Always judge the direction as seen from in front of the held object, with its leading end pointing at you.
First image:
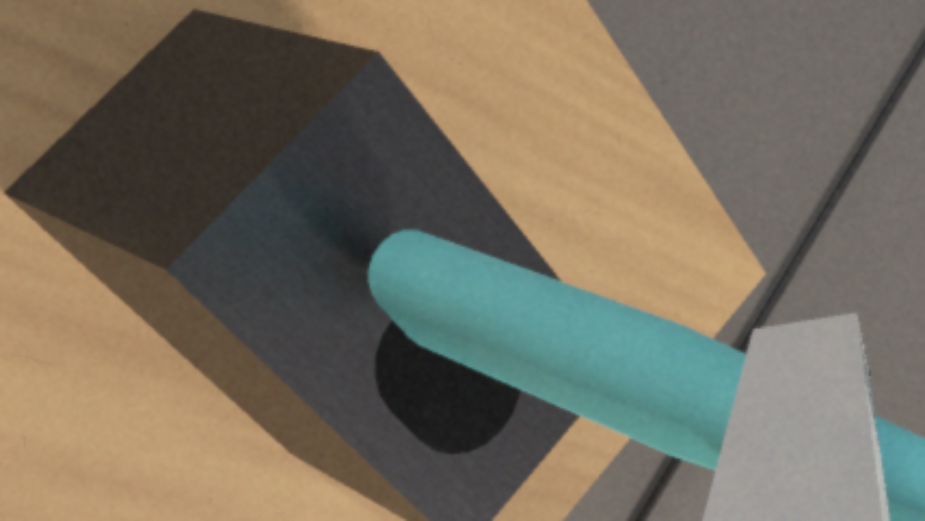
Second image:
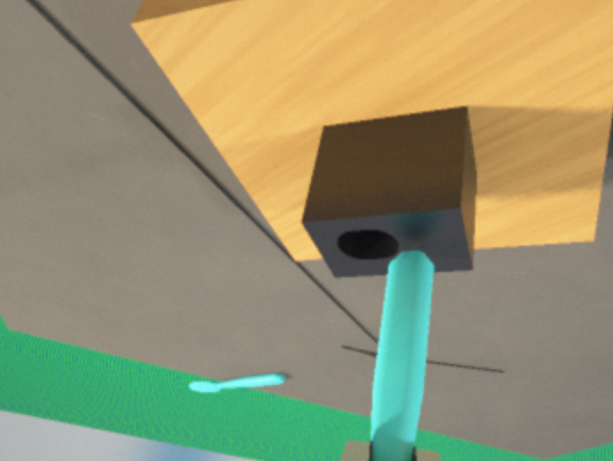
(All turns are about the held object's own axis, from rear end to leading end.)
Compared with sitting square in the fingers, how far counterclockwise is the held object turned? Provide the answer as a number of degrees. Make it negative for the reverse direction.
-21
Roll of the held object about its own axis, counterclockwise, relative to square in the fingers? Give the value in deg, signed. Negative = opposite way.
-21
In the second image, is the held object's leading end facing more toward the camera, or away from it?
Away
